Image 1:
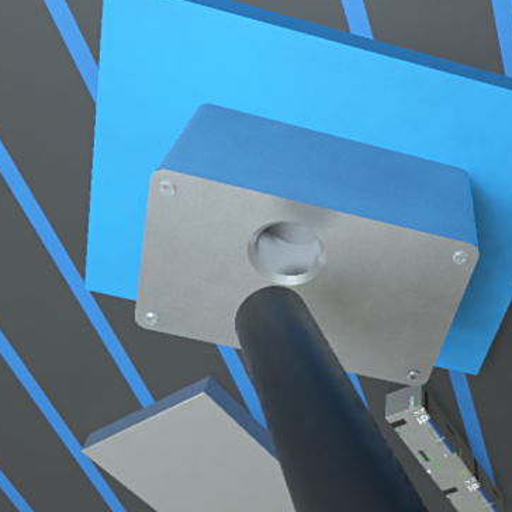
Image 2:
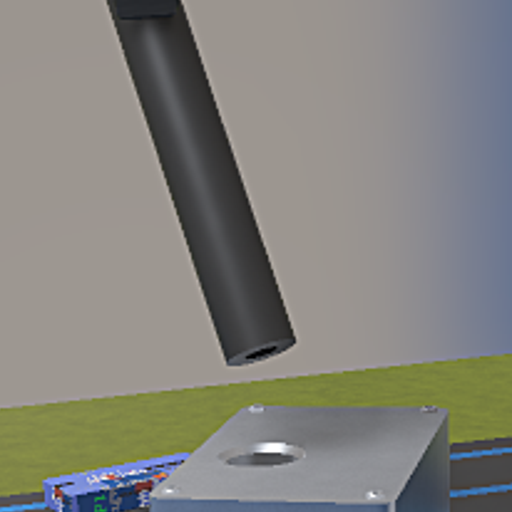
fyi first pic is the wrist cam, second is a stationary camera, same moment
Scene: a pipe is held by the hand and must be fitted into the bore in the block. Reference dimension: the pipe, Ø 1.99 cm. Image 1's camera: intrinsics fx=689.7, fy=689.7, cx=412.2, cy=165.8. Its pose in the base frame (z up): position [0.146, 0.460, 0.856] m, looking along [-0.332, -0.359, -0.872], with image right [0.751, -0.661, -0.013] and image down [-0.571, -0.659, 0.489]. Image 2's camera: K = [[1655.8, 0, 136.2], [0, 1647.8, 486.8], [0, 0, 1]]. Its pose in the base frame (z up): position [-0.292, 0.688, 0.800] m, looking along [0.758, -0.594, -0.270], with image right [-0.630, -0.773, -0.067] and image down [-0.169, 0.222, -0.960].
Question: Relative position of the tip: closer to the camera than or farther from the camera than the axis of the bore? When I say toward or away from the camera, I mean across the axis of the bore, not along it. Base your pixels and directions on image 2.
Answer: Farther
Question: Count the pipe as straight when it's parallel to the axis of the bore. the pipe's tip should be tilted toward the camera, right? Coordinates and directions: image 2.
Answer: no
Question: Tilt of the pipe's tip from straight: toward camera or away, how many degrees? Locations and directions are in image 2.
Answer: Toward, 23°
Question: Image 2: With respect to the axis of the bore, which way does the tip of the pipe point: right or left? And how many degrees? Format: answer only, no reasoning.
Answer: 15 deg right
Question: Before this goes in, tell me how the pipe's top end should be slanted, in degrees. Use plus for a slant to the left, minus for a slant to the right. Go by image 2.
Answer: -15°
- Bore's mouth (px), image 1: (286, 253)
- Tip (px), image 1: (271, 319)
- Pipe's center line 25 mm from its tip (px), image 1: (291, 362)
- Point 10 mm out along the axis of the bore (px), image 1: (280, 274)
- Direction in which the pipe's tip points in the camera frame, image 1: [-0.37, -0.21, 0.90]
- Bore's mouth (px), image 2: (261, 454)
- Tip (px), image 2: (261, 352)
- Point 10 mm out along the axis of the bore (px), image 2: (259, 419)
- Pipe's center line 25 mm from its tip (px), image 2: (232, 267)
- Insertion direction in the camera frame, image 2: [0.07, 0.96, 0.27]
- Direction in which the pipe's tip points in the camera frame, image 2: [0.30, 0.94, -0.15]
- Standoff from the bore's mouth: 28.3 mm
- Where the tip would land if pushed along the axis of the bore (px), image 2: (266, 454)
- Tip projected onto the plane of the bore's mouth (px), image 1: (289, 257)
